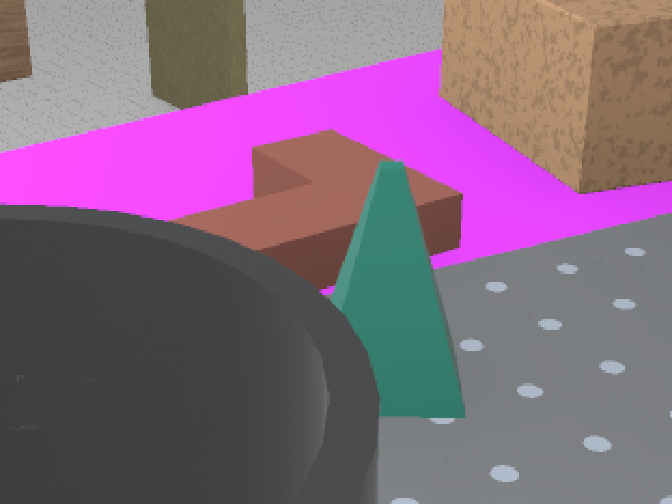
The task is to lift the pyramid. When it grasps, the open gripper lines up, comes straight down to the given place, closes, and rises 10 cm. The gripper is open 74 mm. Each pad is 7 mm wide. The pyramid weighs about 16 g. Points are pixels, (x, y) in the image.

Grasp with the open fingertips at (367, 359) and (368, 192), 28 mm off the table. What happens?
It's held firmly, and lifts cleanly.
